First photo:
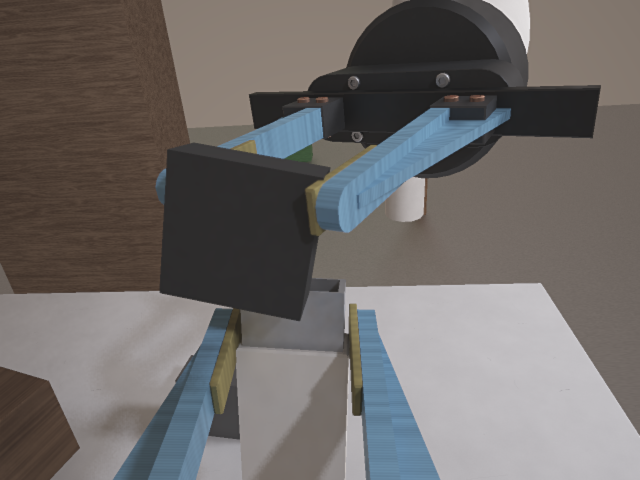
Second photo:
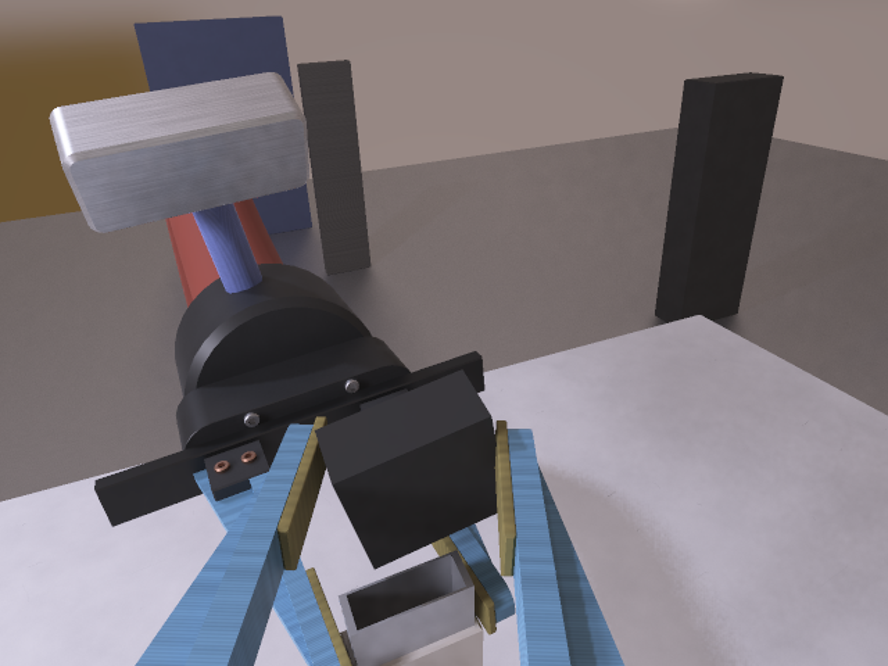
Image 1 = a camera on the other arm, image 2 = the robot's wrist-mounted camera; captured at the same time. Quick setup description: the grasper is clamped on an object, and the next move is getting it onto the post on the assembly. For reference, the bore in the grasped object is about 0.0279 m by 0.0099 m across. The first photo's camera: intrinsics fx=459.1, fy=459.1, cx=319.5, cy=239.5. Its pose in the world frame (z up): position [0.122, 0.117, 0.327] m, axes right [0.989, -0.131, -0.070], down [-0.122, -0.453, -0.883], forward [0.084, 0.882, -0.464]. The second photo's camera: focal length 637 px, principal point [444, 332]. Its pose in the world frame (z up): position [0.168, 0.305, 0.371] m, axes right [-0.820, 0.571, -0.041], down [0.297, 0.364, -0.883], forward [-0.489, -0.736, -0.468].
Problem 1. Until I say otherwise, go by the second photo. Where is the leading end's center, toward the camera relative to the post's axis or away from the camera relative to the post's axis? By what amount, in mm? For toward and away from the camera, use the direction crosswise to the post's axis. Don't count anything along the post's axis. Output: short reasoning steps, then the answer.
The second photo: leading end at [431, 513], post at [406, 590]
The first photo: leading end at [238, 294], post at [294, 283]
Let g be the gap along the axis, d the offset away from the second photo's camera, and s the offset to the right in the second photo
s ≈ 7.1 mm
In the second photo it looks 15.5 mm out along the axis: 0.49 g + 0.87 d - 0.04 s = 15.5
In the first photo it looks -2.4 mm out along the axis: 0.92 g - 0.36 d + 0.17 s = -2.4
Solving: g = 2.6 mm, d = 16.7 mm
So: Away, 16.7 mm
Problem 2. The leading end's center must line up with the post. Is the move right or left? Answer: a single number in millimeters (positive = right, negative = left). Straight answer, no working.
-7.1
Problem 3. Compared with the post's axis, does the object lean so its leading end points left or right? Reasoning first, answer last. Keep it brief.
Leading end at [431, 513]
30 mm back along its center line: [404, 432]
If it were straight, that would be at [425, 423]
The difference has a component of 21.9 px left
At about 5.01 px/mm, that's 21.9 / 5.01 = 4.4 mm
Its back end leans asin(4.4 / 30) = 8° that way, so its leading end points right
So: Right
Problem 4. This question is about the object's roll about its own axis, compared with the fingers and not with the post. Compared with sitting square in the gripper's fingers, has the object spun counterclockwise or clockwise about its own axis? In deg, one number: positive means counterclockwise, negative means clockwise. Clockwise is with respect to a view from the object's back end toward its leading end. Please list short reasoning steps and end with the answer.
Across its leading end, its midline runs from [365, 543] to [495, 484]
Square in the fingers, that would run from [363, 517] to [501, 509]
So it's rolled about 24° counterclockwise
So: +24
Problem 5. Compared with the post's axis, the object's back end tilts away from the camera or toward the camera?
Toward
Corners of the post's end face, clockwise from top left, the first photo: [248, 274], [346, 279], [344, 293], [239, 288]
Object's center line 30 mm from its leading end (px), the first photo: [252, 171]
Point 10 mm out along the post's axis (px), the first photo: [293, 248]
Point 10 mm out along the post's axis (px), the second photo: [403, 564]
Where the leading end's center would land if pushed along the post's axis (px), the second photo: [431, 520]
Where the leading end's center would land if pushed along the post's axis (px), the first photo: [238, 304]
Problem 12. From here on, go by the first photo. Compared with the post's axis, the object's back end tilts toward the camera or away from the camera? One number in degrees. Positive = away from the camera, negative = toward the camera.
-2
